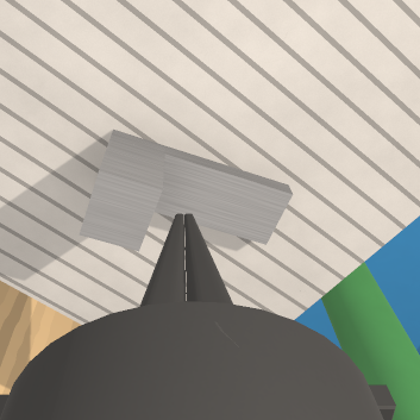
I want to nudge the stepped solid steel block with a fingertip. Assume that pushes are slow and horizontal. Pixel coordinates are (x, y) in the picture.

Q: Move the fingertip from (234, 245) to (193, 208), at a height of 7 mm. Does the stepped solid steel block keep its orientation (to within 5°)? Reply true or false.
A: false
